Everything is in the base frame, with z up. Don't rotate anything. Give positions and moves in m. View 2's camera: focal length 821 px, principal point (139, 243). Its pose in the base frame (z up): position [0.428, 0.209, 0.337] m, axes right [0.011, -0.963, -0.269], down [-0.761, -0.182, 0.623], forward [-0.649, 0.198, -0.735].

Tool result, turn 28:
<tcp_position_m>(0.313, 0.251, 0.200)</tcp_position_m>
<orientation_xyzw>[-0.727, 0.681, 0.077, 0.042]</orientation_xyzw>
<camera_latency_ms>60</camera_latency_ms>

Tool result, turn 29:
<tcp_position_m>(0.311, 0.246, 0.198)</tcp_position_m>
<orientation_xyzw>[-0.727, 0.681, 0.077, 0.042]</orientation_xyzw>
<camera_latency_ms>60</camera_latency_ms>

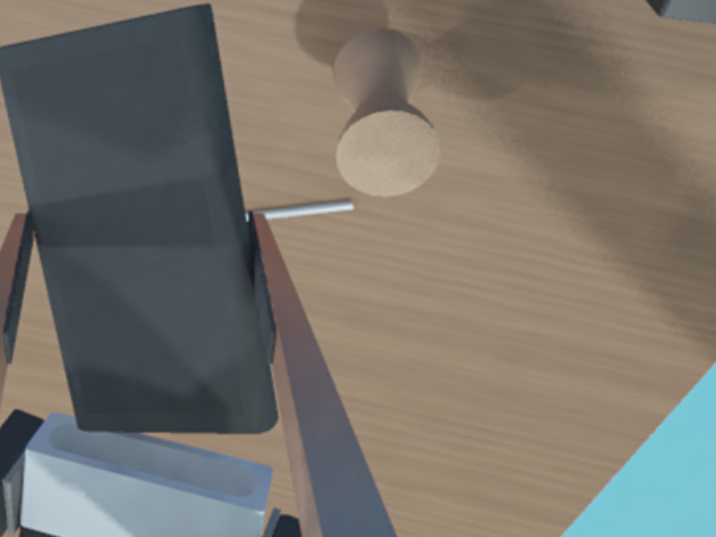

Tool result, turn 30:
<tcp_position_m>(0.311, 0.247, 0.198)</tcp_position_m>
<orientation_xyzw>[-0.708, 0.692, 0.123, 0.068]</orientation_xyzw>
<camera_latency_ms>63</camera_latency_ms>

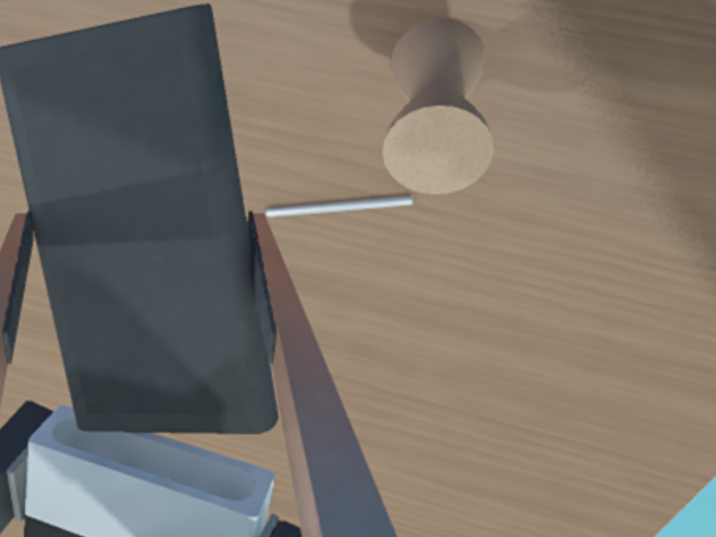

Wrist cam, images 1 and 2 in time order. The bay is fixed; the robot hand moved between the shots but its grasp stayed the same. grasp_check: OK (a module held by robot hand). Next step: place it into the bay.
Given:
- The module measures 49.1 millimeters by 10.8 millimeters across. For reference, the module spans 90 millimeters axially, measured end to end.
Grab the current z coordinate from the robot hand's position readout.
0.198
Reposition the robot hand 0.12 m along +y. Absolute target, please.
(0.311, 0.367, 0.198)
